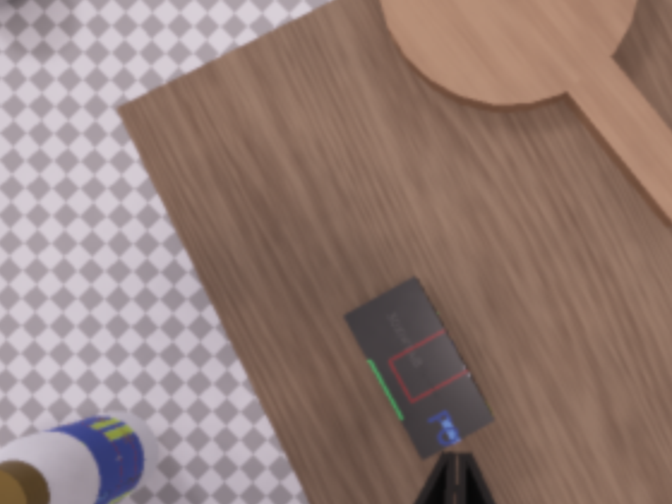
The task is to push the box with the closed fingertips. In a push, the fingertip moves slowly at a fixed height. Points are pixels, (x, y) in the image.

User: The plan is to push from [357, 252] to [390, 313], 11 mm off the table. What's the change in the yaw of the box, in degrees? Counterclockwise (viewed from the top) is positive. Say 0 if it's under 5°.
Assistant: 0

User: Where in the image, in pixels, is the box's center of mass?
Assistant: [420, 365]

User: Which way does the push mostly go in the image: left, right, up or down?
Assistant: down
